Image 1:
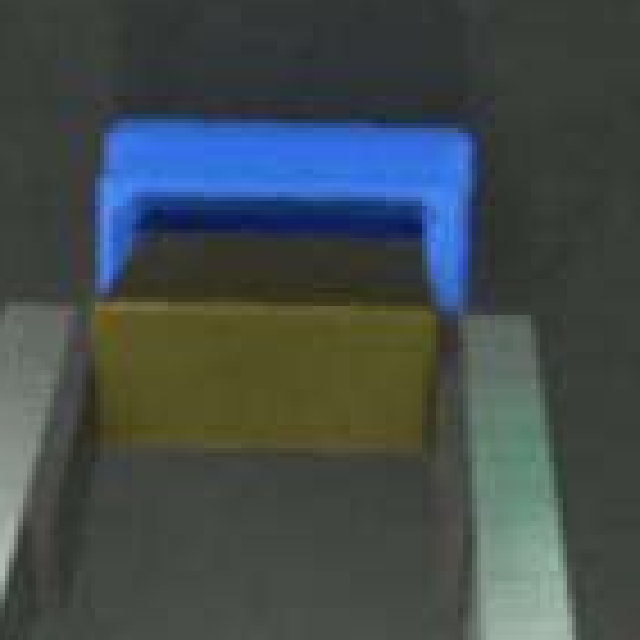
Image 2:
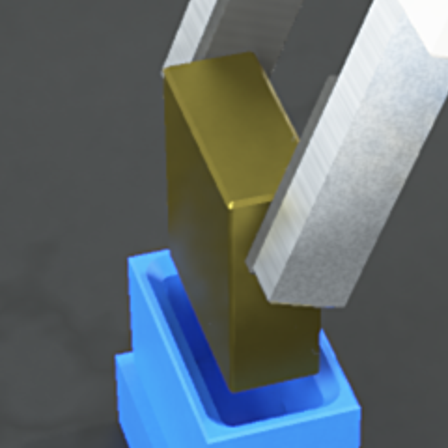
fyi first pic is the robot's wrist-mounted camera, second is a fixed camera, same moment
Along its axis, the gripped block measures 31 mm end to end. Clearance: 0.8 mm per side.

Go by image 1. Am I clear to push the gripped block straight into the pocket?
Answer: Yes. It's lined up and straight, so slide it straight in.
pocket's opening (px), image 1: [279, 285]
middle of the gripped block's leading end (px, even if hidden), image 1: [281, 293]
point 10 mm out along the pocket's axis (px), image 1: [274, 307]
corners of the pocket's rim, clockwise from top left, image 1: [131, 213], [428, 221], [424, 354], [130, 348]
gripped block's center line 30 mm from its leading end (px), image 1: [264, 374]
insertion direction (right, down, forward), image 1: [-0.03, -0.17, 0.99]
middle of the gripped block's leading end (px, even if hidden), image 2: [243, 314]
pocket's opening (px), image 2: [241, 329]
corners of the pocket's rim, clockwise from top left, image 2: [158, 266], [256, 246], [327, 394], [224, 418]
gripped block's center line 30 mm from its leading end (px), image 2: [241, 133]
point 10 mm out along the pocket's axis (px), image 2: [240, 272]
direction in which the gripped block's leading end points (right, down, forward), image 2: [-0.08, 0.70, 0.71]
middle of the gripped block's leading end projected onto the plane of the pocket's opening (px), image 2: [243, 326]
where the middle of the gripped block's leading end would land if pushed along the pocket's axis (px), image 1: [282, 288]
